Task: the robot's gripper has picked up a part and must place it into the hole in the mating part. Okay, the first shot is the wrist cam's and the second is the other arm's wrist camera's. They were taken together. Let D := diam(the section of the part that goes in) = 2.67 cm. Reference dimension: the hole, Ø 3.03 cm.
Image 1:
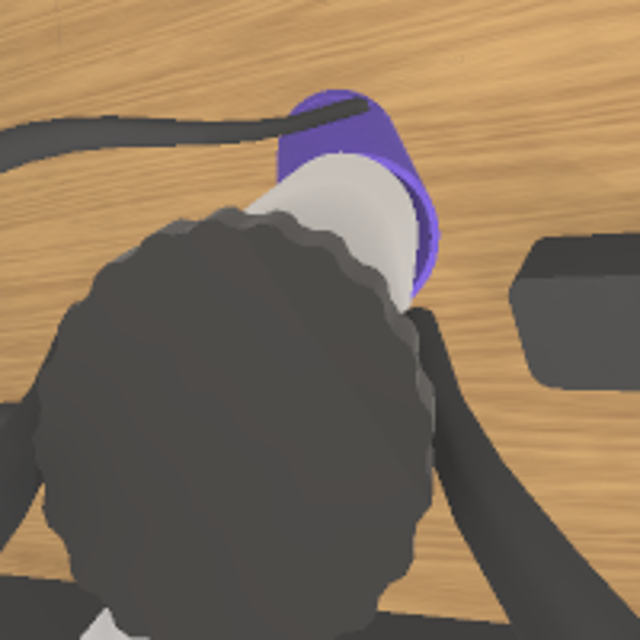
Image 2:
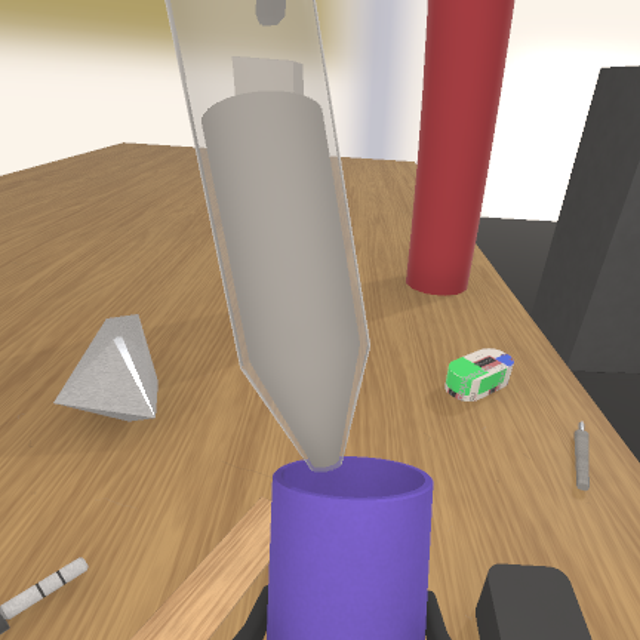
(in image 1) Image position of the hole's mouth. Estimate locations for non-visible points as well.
(358, 236)
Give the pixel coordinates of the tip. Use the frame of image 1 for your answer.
(354, 209)
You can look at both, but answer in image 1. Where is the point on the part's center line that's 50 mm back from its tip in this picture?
(328, 256)
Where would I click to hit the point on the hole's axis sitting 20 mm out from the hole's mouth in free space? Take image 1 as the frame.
(366, 274)
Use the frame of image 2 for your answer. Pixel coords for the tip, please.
(326, 466)
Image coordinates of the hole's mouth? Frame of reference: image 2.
(353, 474)
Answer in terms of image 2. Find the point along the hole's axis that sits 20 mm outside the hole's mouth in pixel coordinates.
(357, 380)
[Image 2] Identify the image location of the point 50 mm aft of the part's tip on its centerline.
(282, 226)
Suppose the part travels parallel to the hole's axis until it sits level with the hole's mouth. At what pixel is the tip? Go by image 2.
(326, 472)
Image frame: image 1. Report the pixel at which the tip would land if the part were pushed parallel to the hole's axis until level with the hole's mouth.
(354, 207)
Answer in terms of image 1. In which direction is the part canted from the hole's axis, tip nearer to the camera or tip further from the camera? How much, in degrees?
further, 11°
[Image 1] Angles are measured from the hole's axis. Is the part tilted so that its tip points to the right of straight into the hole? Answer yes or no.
yes
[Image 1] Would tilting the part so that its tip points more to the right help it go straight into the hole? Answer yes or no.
no
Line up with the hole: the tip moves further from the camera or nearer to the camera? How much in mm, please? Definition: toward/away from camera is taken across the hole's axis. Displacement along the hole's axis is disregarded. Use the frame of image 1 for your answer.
further, 5.9 mm
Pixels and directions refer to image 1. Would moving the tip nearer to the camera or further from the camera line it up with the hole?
further
